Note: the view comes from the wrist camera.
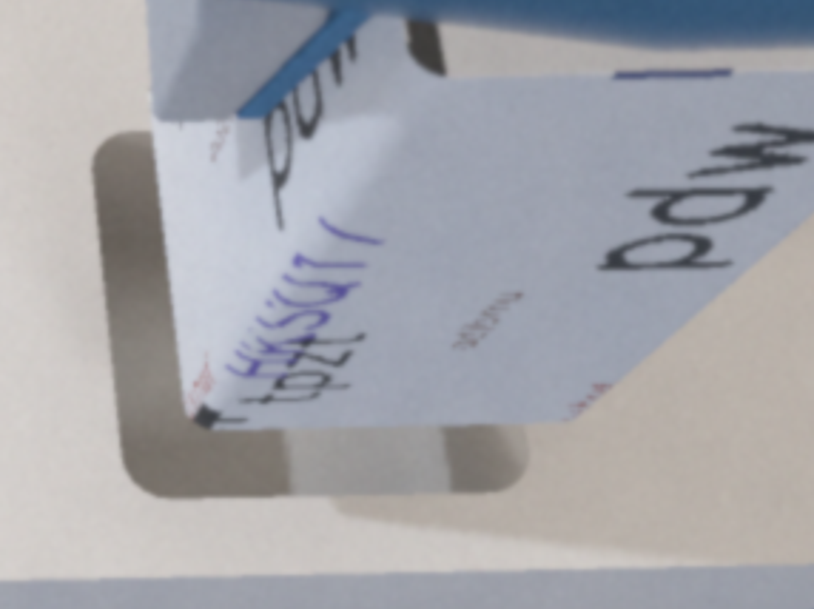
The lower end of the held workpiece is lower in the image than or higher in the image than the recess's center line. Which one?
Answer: Lower

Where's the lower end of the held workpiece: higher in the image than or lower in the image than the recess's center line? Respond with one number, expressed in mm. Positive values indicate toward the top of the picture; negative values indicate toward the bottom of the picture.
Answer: -1.4

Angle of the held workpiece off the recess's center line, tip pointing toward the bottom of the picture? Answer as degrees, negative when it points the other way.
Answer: 0.0
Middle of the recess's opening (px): (303, 305)
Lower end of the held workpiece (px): (358, 243)
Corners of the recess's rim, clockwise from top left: (87, 131), (468, 124), (537, 492), (125, 500)
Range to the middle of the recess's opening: 18.5 cm
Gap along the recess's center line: 16.6 mm
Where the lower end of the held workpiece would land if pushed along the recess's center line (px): (304, 320)
